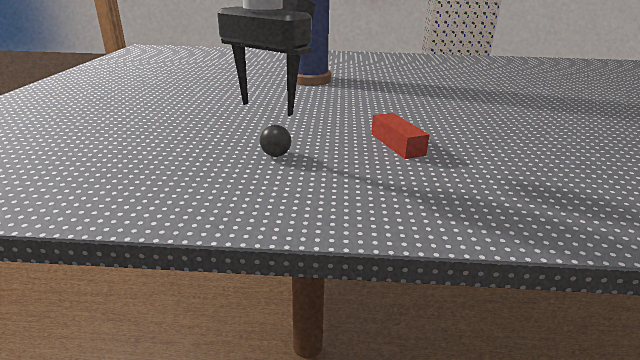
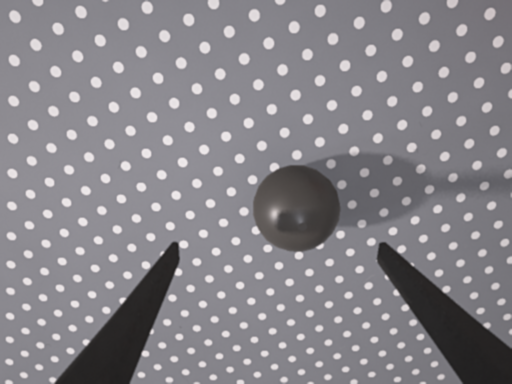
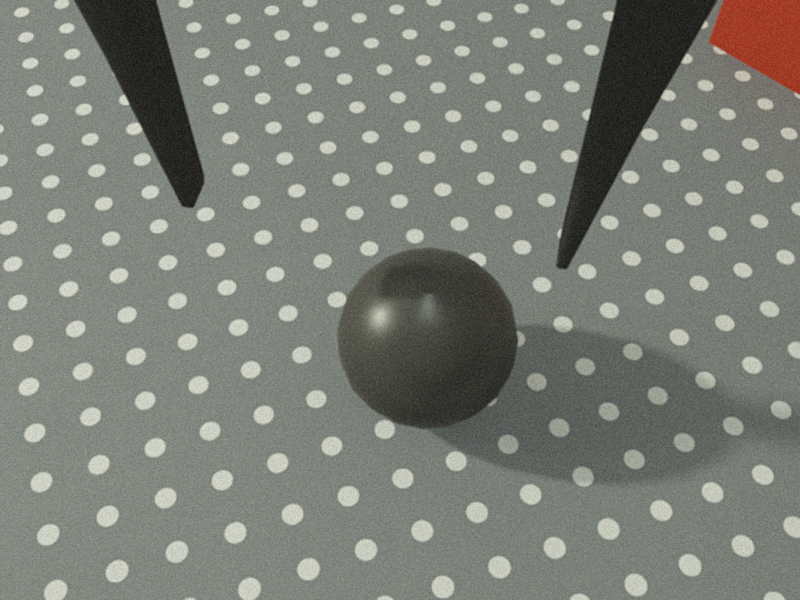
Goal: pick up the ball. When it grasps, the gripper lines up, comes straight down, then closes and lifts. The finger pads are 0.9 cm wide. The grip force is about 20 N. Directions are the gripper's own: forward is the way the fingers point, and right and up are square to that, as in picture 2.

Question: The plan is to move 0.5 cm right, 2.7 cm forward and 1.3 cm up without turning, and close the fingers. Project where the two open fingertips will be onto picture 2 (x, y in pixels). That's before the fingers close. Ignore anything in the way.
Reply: (202, 191) and (369, 192)

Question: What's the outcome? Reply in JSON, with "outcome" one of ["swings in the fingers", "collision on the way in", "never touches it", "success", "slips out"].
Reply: {"outcome": "slips out"}
